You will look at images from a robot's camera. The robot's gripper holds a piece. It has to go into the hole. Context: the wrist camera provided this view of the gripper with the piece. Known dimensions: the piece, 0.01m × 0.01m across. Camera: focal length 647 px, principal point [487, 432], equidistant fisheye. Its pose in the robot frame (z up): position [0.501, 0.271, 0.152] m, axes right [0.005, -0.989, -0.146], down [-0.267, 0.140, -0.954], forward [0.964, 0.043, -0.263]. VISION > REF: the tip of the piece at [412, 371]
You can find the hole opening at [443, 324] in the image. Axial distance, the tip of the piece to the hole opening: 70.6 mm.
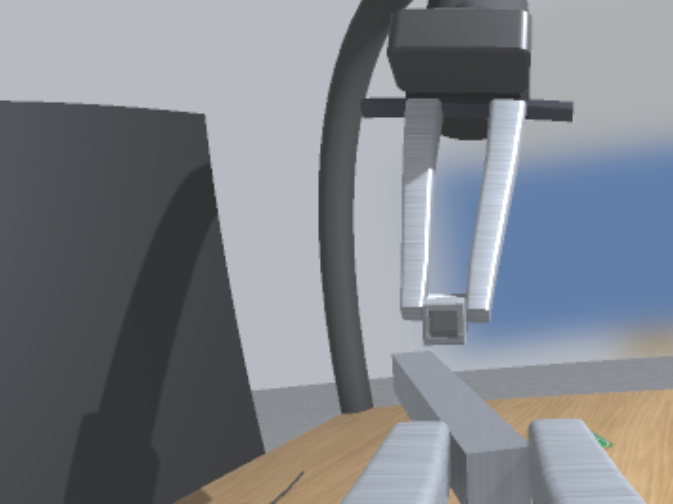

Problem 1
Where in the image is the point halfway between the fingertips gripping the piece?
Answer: [489, 453]

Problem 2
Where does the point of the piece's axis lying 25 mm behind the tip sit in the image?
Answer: [430, 394]

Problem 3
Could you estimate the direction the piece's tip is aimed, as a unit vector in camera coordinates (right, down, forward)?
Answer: [-0.28, -0.30, 0.91]

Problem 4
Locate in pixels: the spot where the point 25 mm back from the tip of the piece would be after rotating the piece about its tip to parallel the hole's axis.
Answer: [399, 397]

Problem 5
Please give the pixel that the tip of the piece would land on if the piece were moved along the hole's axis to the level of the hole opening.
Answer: [432, 325]

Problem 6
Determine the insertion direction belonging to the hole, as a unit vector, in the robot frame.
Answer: [1.00, 0.00, 0.06]

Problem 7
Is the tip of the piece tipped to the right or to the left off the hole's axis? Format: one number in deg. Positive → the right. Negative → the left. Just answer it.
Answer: -16

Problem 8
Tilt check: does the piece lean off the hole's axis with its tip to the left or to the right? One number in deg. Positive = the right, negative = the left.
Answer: -16

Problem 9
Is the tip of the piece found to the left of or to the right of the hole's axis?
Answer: Left

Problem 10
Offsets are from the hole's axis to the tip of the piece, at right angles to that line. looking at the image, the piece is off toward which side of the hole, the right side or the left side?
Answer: the left side

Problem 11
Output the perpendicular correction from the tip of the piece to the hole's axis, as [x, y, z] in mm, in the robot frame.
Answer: [0.0, -3.8, -0.2]
